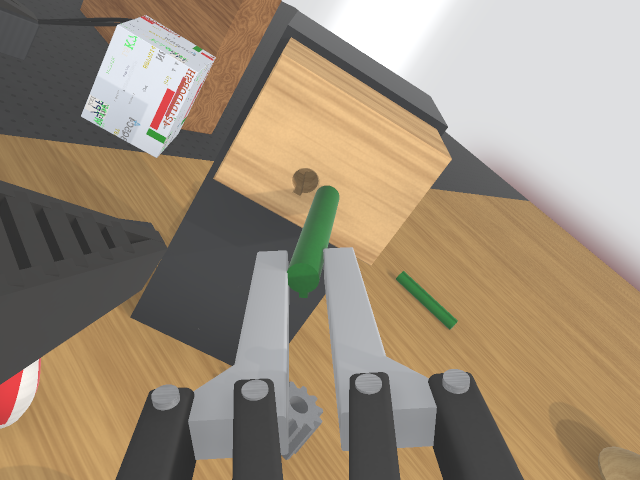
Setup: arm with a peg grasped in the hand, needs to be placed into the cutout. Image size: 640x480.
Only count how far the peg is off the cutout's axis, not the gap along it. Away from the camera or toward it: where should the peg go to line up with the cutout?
Toward it
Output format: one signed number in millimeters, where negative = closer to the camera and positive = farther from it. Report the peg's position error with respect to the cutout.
4
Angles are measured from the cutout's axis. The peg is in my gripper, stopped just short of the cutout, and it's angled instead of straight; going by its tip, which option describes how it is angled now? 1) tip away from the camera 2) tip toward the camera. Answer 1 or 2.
1
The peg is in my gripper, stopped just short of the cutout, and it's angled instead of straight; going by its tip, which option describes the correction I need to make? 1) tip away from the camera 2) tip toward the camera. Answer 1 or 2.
2
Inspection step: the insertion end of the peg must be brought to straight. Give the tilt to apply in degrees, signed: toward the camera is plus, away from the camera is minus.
3°
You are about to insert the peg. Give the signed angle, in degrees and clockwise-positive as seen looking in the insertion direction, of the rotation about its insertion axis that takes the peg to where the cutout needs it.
+33°
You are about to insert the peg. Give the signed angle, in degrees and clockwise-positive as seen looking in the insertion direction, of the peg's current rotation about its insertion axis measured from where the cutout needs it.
-33°
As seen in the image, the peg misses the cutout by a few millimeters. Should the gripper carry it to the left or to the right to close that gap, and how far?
To the left, 8 mm
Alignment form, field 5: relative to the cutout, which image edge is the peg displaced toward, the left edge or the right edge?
Right edge
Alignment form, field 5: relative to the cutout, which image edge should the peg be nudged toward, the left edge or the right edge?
Left edge
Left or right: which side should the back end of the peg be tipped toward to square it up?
Right
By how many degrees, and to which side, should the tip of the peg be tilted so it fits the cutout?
5° to the left
